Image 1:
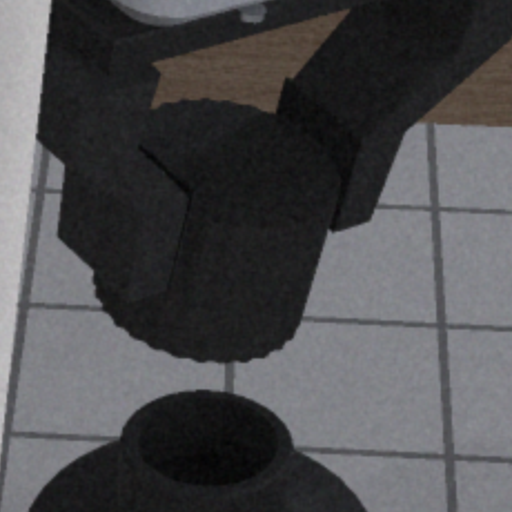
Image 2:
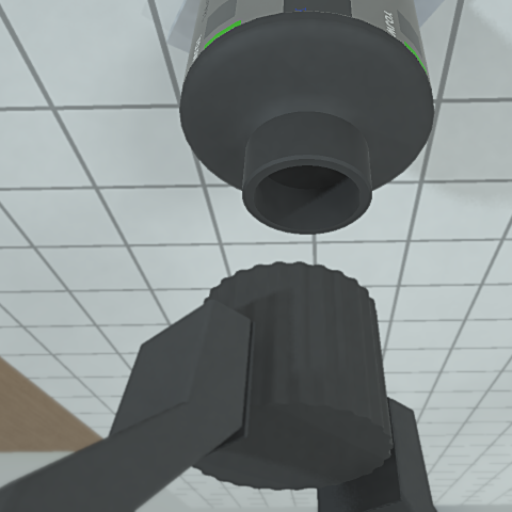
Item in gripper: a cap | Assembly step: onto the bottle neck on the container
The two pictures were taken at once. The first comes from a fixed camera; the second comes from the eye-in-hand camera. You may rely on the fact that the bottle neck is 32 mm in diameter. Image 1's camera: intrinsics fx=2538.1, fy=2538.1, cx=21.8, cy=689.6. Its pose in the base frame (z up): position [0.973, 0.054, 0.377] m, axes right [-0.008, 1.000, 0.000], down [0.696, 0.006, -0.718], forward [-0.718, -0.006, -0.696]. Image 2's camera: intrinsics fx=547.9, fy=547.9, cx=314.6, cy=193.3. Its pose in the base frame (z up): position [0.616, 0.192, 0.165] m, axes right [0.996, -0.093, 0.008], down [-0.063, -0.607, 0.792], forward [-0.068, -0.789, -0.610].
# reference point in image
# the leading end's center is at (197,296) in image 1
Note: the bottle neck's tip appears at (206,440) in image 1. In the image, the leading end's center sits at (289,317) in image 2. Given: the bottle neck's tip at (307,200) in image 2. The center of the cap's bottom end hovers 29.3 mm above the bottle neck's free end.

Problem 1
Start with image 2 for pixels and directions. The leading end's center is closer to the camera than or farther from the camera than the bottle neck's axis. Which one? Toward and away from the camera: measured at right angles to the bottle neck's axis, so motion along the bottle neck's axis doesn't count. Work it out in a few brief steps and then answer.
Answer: Image 2: leading end at (289,317), bottle neck at (307,200)
Image 1: leading end at (197,296), bottle neck at (206,440)
Let g be the gap along the axis, d the offset away from image 2's camera, and s the offset to the right in image 2
s ≈ -3.7 mm
In image 2 it looks 25.5 mm out along the axis: 0.8 g + 0.6 d + 0.01 s = 25.5
In image 1 it looks -3.4 mm across the axis (right is positive): -1.0 d - 0.04 s = -3.4
Solving: g = 29.3 mm, d = 3.5 mm
=> farther

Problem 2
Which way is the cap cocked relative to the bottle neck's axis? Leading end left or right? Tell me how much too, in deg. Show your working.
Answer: Leading end at (289,317)
20 mm back along its center line: (288,406)
If it were straight, that would be at (287,412)
The difference has a component of 0.6 px right
At about 5.19 px/mm, that's 0.6 / 5.19 = 0.1 mm
Its back end leans asin(0.1 / 20) = 0° that way
=> 0 degrees

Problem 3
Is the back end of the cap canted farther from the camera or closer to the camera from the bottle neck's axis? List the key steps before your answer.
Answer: Leading end at (289,317)
20 mm back along its center line: (288,406)
If it were straight, that would be at (287,412)
The difference has a component of 5.1 px closer to the camera
At about 1.55 px/mm, that's 5.1 / 1.55 = 3.3 mm
Its back end leans asin(3.3 / 20) = 9° that way, so its leading end points farther from the camera
=> closer
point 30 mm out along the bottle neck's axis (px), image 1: (215,306)
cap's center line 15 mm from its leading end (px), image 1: (215,227)
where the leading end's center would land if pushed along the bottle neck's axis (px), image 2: (292,208)
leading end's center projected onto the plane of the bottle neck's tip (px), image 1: (189,426)
